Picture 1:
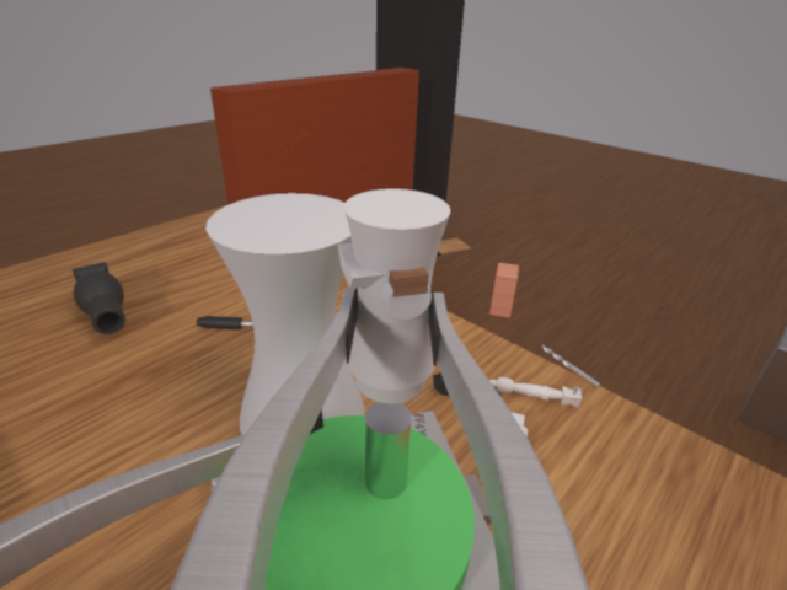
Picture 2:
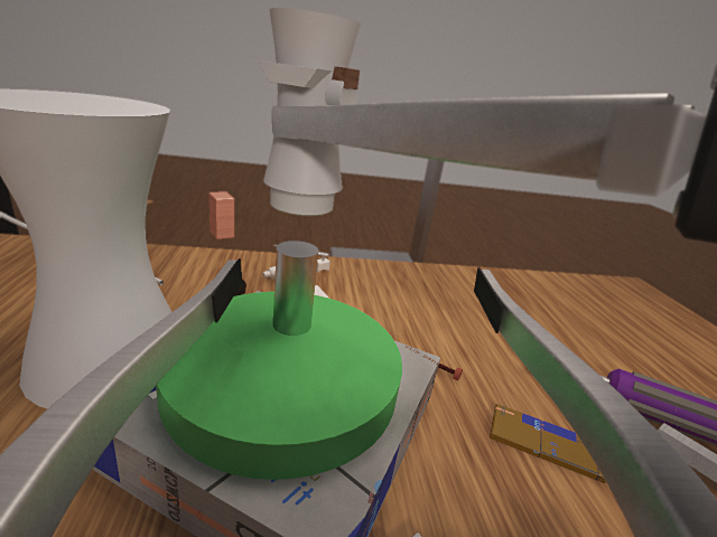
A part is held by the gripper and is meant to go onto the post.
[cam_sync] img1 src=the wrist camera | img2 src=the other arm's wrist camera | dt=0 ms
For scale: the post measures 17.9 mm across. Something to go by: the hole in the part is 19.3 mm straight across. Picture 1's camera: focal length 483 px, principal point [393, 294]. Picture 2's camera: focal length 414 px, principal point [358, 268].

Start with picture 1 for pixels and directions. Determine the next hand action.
It's lined up and straight, so push it straight on.
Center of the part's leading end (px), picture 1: [390, 379]
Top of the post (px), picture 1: [388, 416]
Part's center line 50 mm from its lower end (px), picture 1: [395, 258]
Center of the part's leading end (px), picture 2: [301, 205]
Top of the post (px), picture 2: [297, 248]
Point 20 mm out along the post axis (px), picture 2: [300, 204]
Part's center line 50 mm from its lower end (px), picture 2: [311, 71]
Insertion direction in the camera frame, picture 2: [-0.13, 0.90, 0.42]
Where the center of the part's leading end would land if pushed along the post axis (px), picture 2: [298, 249]
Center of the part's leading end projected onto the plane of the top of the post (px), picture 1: [389, 417]
